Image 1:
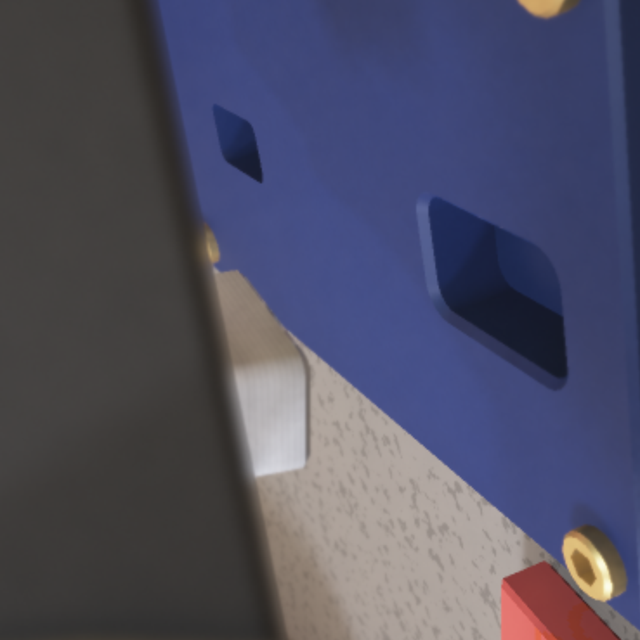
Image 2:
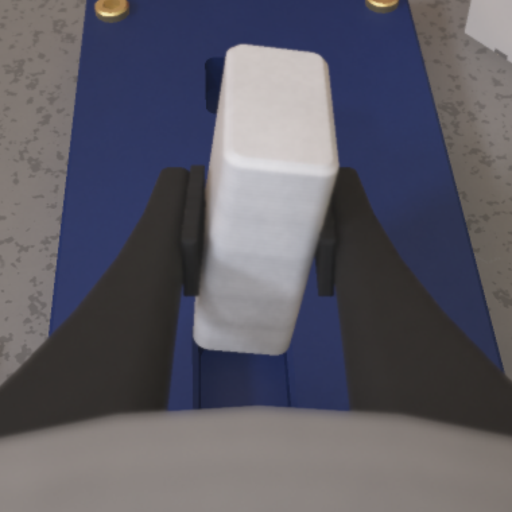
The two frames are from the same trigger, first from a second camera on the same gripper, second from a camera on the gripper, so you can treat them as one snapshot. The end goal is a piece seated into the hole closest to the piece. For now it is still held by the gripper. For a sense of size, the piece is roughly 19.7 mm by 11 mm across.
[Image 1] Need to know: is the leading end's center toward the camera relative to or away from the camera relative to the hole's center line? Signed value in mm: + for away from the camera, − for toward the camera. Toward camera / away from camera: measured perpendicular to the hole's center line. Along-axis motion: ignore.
0
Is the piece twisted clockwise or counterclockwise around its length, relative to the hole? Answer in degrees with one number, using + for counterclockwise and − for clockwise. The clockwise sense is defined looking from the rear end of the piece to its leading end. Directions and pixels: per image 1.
-3
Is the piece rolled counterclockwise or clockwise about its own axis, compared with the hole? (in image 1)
Clockwise
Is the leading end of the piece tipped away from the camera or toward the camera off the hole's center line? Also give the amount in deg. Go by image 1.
Toward, 1 degree
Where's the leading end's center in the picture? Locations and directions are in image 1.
(275, 362)
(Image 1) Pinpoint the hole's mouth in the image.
(486, 286)
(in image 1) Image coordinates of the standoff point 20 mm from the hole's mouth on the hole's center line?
(287, 360)
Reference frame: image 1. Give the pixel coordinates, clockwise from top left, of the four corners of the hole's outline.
(417, 193), (552, 261), (563, 391), (433, 306)
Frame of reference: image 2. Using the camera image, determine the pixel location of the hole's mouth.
(243, 380)
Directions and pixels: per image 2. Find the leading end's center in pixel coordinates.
(241, 288)
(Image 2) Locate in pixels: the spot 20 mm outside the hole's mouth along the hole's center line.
(241, 297)
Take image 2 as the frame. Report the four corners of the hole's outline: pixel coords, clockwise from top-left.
(197, 316), (283, 312), (295, 450), (199, 455)
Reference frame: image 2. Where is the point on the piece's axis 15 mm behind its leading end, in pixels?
(259, 199)
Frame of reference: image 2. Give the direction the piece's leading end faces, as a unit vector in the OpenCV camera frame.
[-0.15, 0.75, 0.65]
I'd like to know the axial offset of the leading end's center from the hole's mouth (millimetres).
21 mm
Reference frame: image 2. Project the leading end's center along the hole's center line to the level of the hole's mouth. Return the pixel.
(243, 376)
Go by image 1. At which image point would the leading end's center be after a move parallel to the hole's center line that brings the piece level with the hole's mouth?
(483, 284)
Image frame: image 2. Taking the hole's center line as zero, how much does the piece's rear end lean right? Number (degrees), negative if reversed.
9
